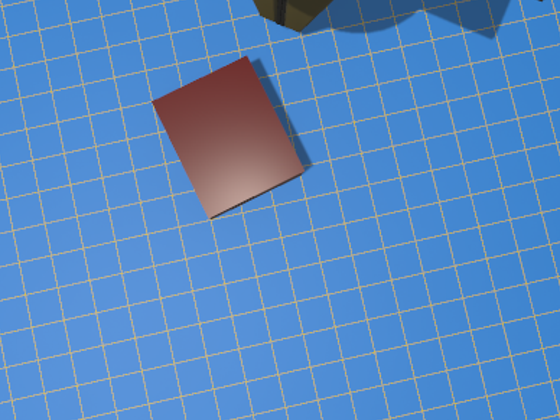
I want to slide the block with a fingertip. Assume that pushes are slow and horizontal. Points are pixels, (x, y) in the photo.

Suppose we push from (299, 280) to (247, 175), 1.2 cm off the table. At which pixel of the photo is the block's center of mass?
(229, 140)

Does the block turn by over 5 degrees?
No.
